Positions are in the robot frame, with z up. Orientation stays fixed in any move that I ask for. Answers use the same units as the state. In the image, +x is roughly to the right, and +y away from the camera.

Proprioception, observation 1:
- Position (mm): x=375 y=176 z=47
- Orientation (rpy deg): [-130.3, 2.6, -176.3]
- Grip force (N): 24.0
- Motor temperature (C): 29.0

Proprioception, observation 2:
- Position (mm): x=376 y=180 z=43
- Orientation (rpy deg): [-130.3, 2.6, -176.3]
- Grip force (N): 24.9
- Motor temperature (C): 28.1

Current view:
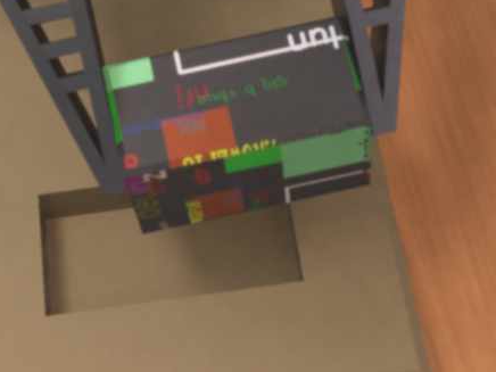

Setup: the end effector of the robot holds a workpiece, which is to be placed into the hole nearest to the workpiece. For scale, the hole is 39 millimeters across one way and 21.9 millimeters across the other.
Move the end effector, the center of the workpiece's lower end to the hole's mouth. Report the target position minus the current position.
x=-13 y=-6 z=-9

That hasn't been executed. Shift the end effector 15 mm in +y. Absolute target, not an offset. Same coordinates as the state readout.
x=376 y=195 z=43
